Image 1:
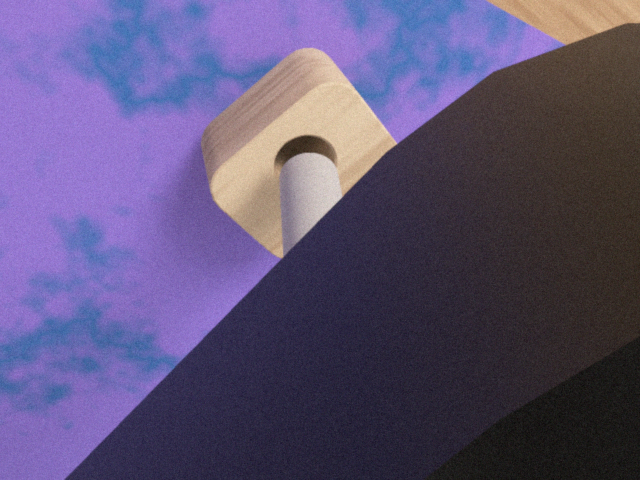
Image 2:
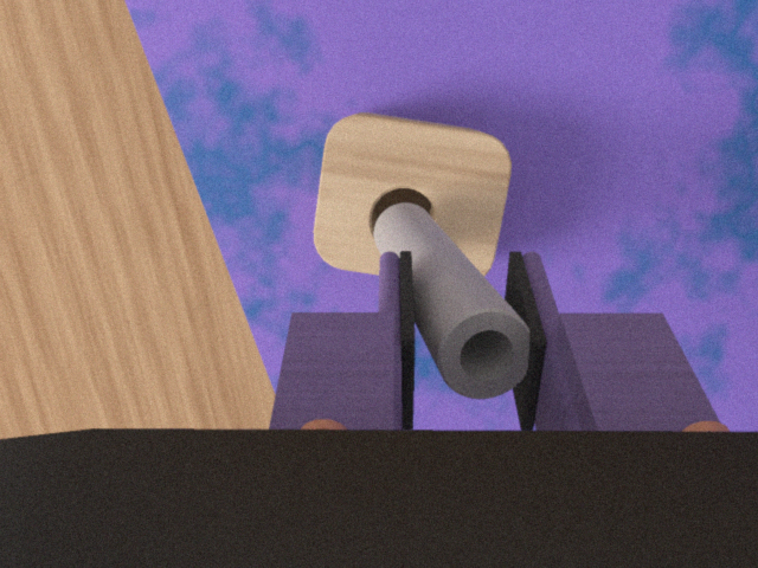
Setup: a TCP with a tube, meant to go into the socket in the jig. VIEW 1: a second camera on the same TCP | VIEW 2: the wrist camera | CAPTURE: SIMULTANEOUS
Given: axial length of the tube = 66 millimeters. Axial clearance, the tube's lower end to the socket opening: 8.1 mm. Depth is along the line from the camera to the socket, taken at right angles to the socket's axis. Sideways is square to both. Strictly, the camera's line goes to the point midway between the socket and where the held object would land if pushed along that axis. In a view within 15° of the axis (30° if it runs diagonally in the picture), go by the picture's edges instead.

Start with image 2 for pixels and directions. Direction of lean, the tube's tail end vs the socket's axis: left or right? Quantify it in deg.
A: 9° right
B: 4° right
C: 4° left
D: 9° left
A
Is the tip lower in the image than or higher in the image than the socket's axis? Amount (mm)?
Lower, 1.4 mm
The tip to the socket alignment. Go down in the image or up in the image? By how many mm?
Up, 1.4 mm
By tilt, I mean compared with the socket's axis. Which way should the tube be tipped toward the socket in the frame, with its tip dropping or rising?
dropping
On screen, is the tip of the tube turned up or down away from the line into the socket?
up
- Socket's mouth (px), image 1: (304, 165)
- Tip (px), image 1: (308, 178)
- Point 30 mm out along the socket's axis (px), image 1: (338, 234)
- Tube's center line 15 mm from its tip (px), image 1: (313, 217)
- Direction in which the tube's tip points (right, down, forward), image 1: [-0.08, -0.62, 0.78]
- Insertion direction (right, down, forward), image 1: [-0.25, -0.56, 0.79]
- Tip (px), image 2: (404, 232)
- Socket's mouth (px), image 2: (403, 220)
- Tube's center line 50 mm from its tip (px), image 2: (458, 313)
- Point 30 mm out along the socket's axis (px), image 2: (406, 246)
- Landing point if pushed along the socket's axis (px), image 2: (403, 226)
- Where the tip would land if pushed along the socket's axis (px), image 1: (301, 162)
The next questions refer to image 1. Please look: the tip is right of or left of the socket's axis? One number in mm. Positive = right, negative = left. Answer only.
-0.5
